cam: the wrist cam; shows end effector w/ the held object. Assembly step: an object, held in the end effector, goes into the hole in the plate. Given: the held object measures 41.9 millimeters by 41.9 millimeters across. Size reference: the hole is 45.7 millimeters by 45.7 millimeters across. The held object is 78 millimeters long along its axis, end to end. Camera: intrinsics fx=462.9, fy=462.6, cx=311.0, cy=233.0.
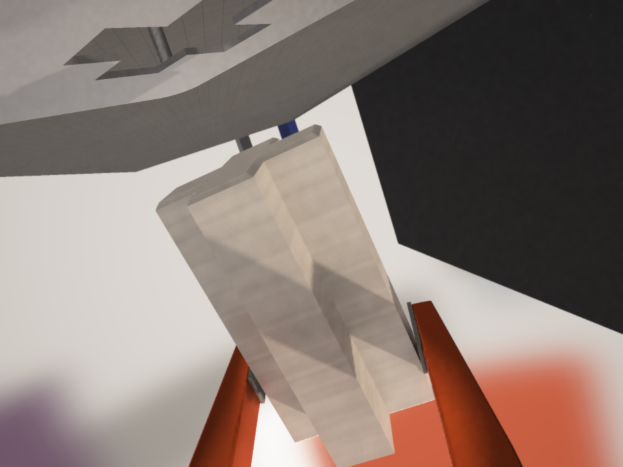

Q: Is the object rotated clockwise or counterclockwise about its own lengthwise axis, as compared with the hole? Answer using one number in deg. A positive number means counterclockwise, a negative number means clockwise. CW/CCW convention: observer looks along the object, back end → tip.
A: -31

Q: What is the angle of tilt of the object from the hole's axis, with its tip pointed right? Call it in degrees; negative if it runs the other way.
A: -8

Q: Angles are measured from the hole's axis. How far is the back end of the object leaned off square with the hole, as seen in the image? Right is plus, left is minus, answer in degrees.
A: 8°

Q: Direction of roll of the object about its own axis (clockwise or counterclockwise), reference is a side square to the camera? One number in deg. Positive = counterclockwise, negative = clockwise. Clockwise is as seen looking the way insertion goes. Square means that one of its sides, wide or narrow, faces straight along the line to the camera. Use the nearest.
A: 16

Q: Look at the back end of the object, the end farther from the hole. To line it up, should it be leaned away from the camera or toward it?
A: Toward it

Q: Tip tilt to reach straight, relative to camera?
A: 6° away from the camera.
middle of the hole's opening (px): (178, 42)
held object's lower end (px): (238, 162)
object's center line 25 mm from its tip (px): (283, 250)
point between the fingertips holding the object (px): (335, 331)
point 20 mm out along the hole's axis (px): (209, 128)
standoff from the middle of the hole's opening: 29.5 mm
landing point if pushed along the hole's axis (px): (193, 37)
